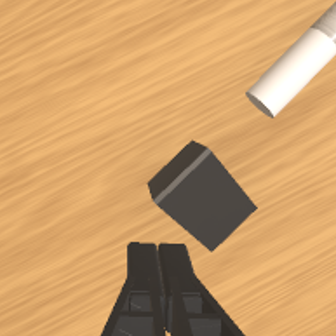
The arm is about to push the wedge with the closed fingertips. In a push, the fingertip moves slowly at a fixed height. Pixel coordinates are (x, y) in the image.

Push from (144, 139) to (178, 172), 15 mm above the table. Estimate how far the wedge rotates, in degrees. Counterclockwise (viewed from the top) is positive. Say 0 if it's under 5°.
0
